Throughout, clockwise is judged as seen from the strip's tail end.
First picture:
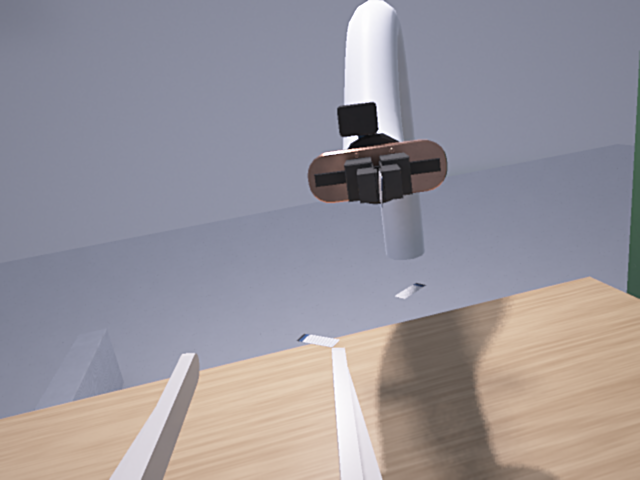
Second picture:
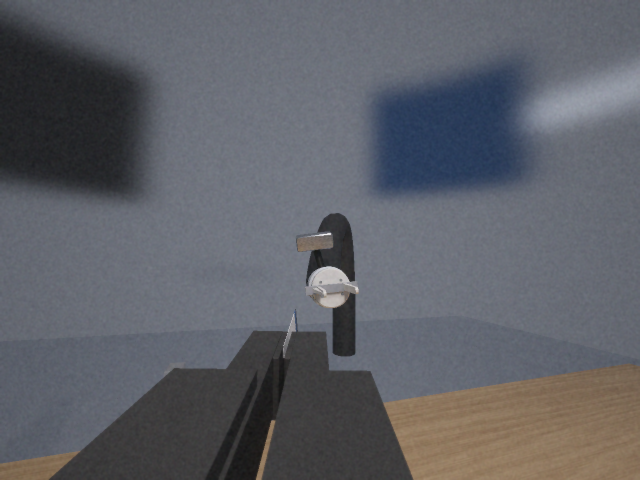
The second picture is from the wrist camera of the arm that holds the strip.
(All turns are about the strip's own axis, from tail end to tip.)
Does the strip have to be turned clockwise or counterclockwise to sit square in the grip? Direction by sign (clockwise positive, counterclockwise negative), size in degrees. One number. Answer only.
5

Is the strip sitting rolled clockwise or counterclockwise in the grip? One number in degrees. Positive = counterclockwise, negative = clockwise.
5
